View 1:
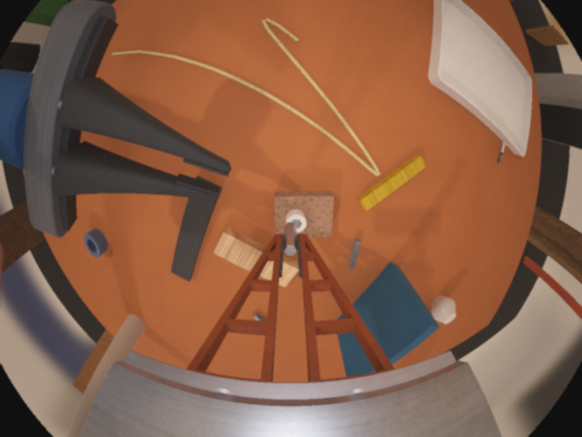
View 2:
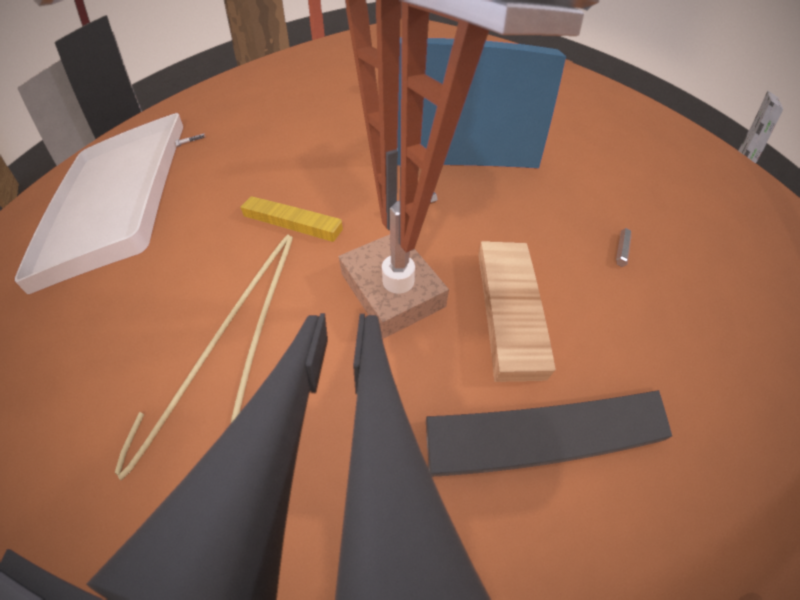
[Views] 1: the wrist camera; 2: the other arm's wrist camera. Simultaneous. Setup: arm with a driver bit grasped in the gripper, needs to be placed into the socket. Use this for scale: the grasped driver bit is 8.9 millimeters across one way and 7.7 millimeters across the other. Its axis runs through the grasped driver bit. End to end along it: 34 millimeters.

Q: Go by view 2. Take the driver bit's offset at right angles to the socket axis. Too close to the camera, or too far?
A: Too close.
